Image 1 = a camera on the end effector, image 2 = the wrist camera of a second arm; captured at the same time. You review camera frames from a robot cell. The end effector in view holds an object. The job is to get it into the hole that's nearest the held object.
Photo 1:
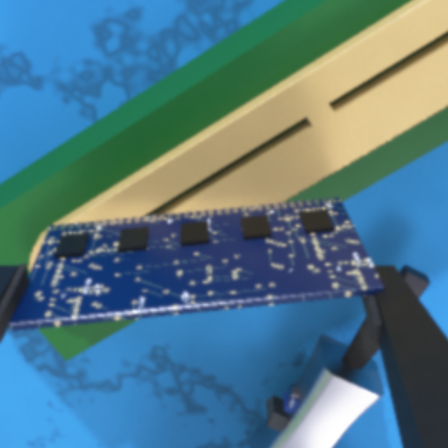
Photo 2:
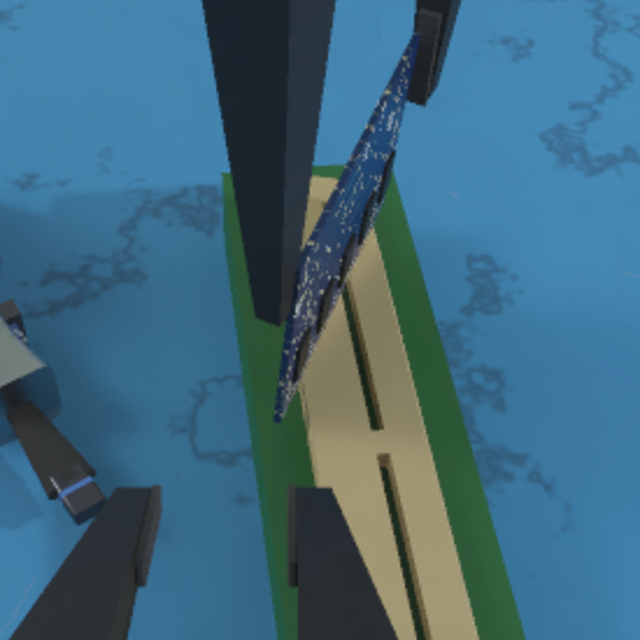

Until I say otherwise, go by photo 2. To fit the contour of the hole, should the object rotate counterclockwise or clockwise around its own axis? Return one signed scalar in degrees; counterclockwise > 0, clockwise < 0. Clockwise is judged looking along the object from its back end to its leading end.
28
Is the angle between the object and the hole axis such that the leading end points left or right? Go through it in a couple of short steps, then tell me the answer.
Leading end at [332, 304]
50 mm back along its center line: [361, 146]
If it were straight, that would be at [344, 131]
The difference has a component of 17.8 px right
At about 5.07 px/mm, that's 17.8 / 5.07 = 3.5 mm
Its back end leans asin(3.5 / 50) = 4° that way, so its leading end points left
Answer: left
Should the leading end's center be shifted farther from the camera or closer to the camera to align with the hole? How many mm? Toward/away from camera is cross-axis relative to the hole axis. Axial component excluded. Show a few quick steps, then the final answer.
Photo 2: leading end at [332, 304], hole at [350, 306]
Photo 1: leading end at [195, 214], hole at [183, 198]
Let g be the gap along the axis, d the offset away from photo 2's camera, and s the offset to the right in photo 2
s ≈ -4.2 mm
In photo 2 it looks 0.2 mm out along the axis: 0.68 g + 0.73 d + 0.01 s = 0.2
In photo 1 it looks 3.5 mm across the axis (right is positive): -0.88 d - 0.48 s = 3.5
Solving: g = 2.2 mm, d = -1.7 mm
Answer: 1.7 mm farther
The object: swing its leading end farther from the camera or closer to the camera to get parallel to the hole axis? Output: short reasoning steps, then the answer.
Leading end at [332, 304]
50 mm back along its center line: [361, 146]
If it were straight, that would be at [344, 131]
The difference has a component of 12.9 px closer to the camera
At about 3.27 px/mm, that's 12.9 / 3.27 = 3.9 mm
Its back end leans asin(3.9 / 50) = 4° that way, so its leading end points farther from the camera
Answer: closer
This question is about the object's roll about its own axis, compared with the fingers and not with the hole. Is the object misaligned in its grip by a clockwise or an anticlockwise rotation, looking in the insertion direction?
Anticlockwise
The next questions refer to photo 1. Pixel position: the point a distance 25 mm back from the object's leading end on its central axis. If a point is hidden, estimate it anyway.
[196, 254]
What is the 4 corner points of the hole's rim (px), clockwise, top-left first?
[63, 264], [305, 117], [312, 126], [70, 272]
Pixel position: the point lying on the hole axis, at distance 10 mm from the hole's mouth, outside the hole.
[181, 215]
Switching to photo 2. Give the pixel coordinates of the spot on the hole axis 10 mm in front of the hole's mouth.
[353, 276]
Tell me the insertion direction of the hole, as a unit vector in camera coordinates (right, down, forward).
[-0.02, 0.61, 0.79]
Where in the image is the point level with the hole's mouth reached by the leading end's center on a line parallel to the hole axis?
[332, 310]
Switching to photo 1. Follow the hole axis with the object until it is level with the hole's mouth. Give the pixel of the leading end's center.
[196, 210]
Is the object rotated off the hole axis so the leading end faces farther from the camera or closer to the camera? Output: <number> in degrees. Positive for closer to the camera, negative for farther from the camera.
-6
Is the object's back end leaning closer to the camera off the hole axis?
yes
